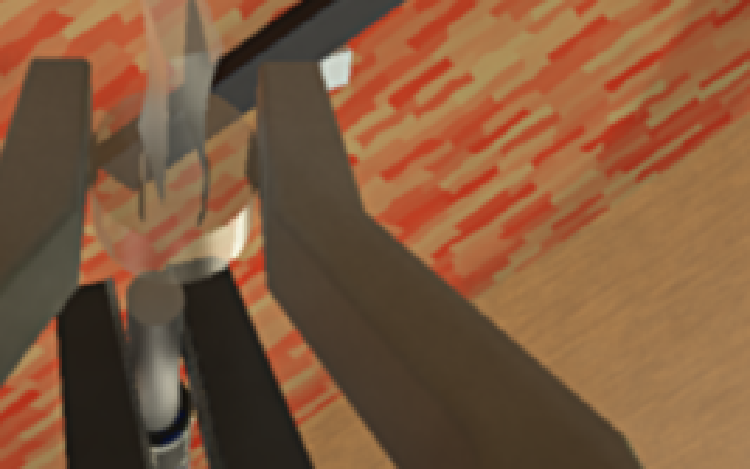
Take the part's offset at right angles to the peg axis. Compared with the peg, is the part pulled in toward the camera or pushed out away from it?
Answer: Pushed out
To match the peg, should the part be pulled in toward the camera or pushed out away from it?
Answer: Pulled in
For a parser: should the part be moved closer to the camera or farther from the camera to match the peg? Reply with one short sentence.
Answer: It should be moved closer to the camera.
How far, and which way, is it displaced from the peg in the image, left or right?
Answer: 1.7 mm right
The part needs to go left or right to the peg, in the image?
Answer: Left
